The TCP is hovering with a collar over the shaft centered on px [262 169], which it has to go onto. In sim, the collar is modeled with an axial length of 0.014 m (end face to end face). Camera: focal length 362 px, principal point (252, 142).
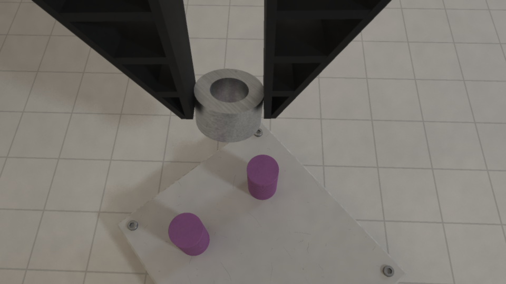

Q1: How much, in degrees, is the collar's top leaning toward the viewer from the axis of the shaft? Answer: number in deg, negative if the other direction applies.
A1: -17

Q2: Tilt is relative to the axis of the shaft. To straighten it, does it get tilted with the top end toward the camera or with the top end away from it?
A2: Top toward

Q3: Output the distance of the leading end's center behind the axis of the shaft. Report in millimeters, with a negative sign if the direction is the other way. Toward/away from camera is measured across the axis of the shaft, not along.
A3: 14

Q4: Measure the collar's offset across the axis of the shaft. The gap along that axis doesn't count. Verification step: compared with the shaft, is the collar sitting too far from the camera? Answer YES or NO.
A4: YES

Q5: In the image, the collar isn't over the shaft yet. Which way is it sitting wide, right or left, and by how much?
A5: Left, 12 mm

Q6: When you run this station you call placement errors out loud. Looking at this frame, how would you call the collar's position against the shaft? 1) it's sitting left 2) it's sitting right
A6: 1

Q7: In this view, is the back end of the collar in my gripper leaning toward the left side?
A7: No

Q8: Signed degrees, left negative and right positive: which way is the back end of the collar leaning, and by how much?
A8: +6°
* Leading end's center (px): (228, 119)
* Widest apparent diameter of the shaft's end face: 32 px
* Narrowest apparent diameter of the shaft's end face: 30 px
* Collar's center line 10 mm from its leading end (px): (229, 98)
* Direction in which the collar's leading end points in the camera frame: [-0.07, 0.68, 0.73]
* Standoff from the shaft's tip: 16 mm
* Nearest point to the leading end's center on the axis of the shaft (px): (263, 152)
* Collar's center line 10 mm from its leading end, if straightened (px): (226, 105)
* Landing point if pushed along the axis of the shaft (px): (231, 138)
